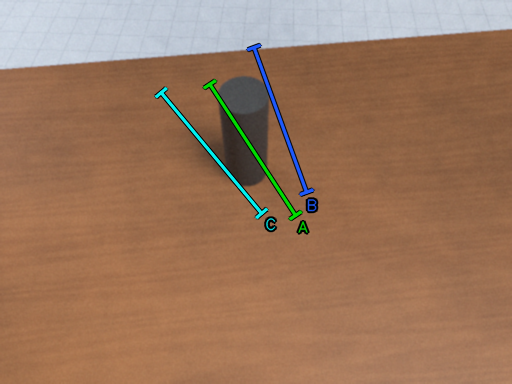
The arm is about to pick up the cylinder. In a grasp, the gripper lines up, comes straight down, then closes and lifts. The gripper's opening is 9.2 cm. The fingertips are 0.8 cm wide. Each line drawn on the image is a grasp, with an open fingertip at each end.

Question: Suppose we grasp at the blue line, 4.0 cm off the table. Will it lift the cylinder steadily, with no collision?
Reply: No
